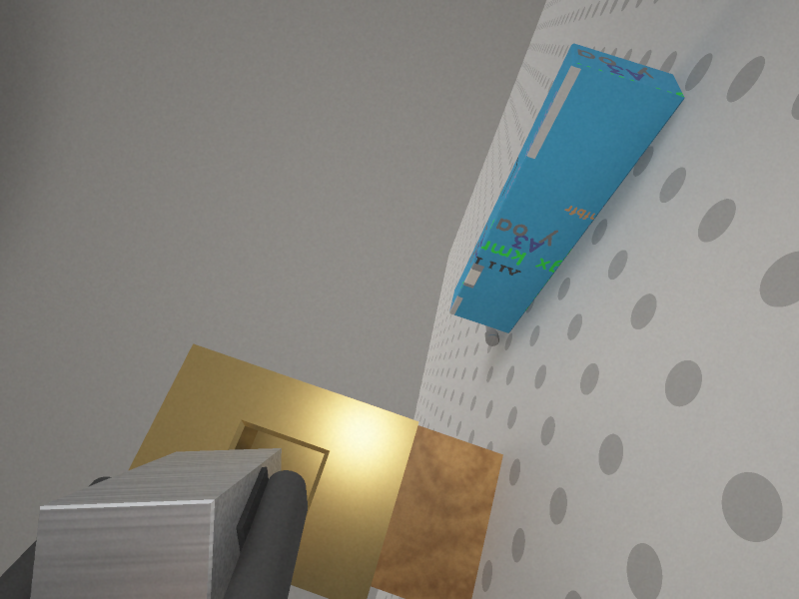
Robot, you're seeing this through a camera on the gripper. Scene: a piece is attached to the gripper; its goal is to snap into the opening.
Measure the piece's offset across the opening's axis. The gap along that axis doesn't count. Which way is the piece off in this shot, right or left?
It's off to the left.
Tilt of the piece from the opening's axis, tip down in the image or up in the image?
up
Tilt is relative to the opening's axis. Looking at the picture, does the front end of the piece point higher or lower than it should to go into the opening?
higher
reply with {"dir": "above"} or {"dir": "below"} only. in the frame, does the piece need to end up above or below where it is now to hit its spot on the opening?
{"dir": "above"}
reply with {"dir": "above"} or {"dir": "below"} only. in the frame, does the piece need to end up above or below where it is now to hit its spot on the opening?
{"dir": "above"}
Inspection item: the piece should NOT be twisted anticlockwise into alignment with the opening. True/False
True
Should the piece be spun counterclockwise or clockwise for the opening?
Clockwise
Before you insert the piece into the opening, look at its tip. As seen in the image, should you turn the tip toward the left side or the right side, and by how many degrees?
The left side, 3 degrees
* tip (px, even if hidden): (228, 484)
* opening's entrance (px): (271, 469)
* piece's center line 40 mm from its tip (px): (132, 554)
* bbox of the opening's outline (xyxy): [217, 425, 323, 514]
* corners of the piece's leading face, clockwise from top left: (178, 453), (280, 449), (279, 515), (174, 520)
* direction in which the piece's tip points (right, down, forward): [-0.02, 0.16, 0.99]
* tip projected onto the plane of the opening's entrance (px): (260, 472)
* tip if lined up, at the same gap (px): (243, 480)
